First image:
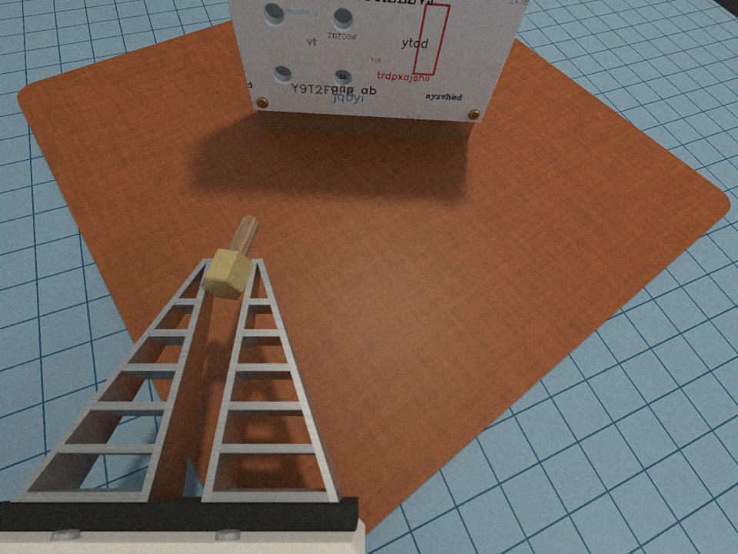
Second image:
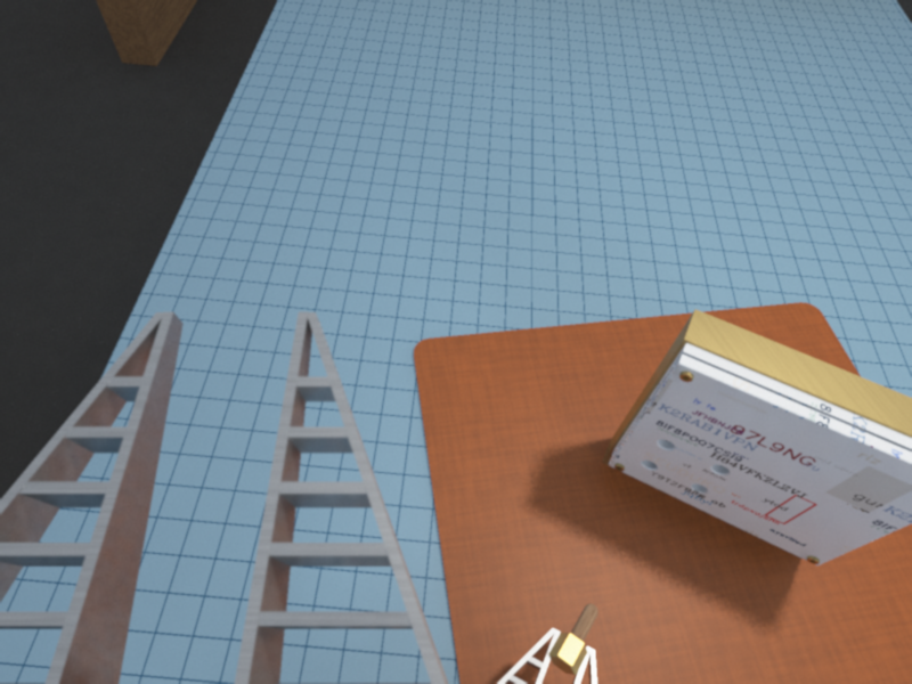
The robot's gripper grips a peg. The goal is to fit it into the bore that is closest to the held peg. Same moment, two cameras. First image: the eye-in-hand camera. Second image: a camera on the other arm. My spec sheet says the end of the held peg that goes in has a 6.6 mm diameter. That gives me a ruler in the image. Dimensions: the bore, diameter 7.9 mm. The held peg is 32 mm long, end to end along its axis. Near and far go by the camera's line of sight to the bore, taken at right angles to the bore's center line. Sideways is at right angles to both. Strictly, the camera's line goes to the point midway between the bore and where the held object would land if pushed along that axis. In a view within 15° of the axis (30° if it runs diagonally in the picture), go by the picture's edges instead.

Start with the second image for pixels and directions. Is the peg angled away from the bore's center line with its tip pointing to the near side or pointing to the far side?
Far side
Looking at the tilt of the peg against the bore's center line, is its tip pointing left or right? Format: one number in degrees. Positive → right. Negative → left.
8
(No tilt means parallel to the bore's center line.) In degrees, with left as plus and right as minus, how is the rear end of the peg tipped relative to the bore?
+8°
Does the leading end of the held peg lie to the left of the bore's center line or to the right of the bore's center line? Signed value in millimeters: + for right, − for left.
-3
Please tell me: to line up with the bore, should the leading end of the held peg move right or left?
Right
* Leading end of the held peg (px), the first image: [252, 218]
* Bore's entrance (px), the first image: [282, 75]
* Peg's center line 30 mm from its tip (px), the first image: [223, 285]
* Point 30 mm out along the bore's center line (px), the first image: [275, 120]
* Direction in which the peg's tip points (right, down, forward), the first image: [0.15, -0.82, 0.55]
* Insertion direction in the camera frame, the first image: [0.00, -0.89, 0.45]
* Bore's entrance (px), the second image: [649, 465]
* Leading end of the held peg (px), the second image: [593, 605]
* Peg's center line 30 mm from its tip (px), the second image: [563, 662]
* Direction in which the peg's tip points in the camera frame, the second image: [0.58, -0.58, 0.57]
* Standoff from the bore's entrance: 81 mm
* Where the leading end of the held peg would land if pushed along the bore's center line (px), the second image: [644, 463]
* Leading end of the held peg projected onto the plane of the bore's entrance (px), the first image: [277, 74]
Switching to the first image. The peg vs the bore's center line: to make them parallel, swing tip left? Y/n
Yes
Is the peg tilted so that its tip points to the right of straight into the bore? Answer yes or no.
yes
